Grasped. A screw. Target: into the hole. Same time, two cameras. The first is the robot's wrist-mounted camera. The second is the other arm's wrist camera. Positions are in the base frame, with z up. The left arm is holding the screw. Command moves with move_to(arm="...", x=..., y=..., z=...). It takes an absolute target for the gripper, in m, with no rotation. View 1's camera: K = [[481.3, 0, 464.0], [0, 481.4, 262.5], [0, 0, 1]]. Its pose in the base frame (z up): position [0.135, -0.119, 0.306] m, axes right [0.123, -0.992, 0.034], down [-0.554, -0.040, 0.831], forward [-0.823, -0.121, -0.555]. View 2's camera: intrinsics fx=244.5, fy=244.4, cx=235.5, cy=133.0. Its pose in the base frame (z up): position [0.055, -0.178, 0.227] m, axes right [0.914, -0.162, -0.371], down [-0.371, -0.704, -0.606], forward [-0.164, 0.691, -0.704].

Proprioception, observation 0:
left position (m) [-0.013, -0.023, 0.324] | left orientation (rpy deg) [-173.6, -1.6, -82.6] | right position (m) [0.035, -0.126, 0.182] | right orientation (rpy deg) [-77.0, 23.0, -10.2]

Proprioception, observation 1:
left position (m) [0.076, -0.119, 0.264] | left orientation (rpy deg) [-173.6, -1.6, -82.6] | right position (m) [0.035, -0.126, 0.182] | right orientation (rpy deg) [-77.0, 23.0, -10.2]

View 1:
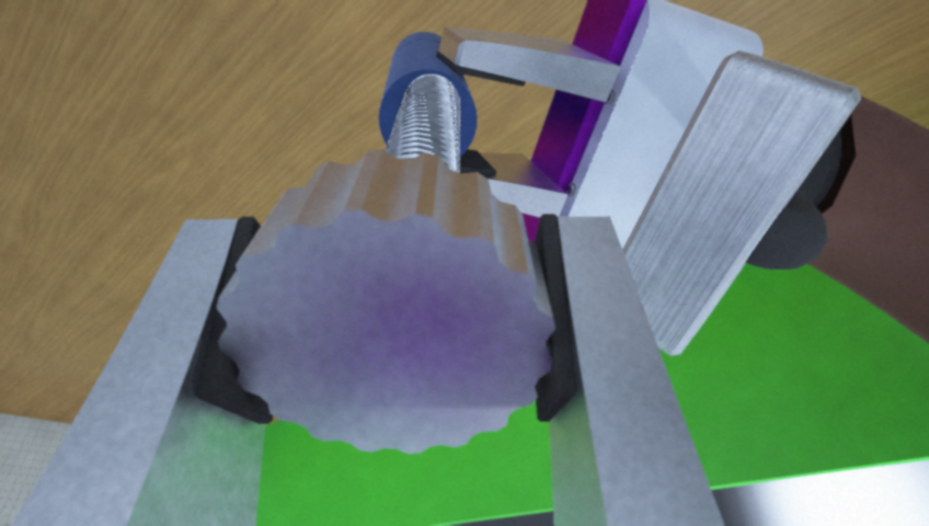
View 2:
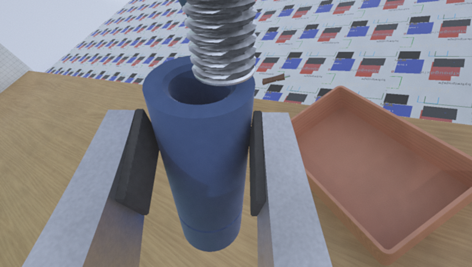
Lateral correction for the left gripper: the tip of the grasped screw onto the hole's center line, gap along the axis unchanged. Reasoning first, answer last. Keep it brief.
Now at [0.076, -0.119, 0.264]
Move by [-0.006, 0.001, 0.003]
x: 0.076 - 0.006 = 0.070
y: -0.119 + 0.001 = -0.118
z: 0.264 + 0.003 = 0.267
Final answer: move_to(arm="left", x=0.070, y=-0.118, z=0.267)
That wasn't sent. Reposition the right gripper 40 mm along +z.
move_to(arm="right", x=0.035, y=-0.126, z=0.222)
